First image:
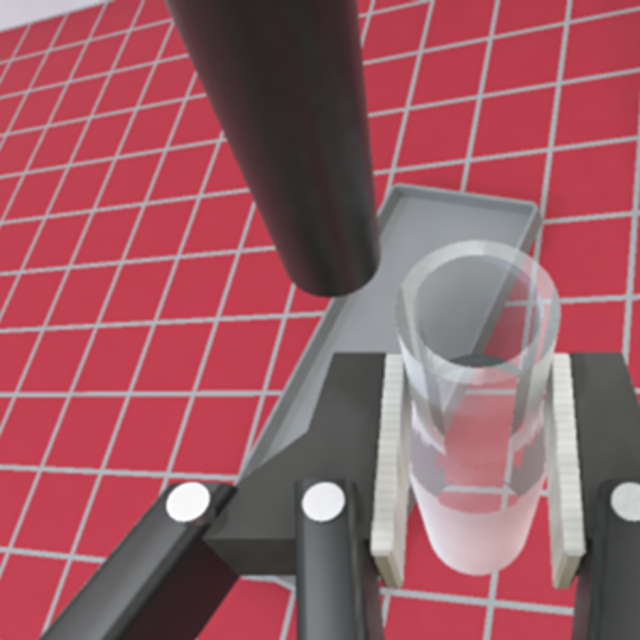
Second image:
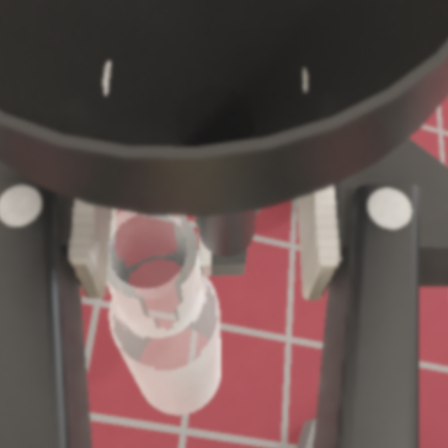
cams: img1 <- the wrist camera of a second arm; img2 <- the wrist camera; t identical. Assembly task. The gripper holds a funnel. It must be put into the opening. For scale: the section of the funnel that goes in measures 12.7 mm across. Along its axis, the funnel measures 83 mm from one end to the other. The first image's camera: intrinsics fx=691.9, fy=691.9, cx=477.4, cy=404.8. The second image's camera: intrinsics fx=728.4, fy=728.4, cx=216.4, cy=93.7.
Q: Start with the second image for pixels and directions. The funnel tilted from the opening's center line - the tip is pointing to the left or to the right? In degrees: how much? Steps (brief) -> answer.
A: Tip at (226, 229)
50 mm back along its center line: (210, 80)
If it were straight, that would be at (227, 80)
The difference has a component of 16.8 px to the left
At about 8.1 px/mm, that's 16.8 / 8.1 = 2.1 mm
Its back end leans asin(2.1 / 50) = 2° that way, so its tip points to the right
Answer: right, 2 degrees
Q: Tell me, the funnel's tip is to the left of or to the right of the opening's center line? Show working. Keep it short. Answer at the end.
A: Tip at (226, 229), opening at (148, 249)
Gap along the axis ≈ 10.0 mm
Pushed straight in, it lands at (226, 249)
Its miss has a component of 78.1 px to the right
Scale that way ≈ 5.19 px/mm
Offset = 78.1 / 5.19 = 15.0 mm
Answer: right
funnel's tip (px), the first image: (332, 255)
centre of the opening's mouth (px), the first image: (477, 309)
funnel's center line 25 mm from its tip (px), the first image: (278, 51)
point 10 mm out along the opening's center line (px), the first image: (477, 260)
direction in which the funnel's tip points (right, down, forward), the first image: [-0.04, 0.38, 0.92]
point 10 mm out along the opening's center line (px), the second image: (143, 230)
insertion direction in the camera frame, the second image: [0.01, 0.53, 0.85]
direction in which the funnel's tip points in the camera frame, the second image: [0.05, 0.53, 0.85]
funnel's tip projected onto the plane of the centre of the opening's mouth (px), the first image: (348, 305)
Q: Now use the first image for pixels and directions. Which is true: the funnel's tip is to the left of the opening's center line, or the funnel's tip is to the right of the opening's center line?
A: left
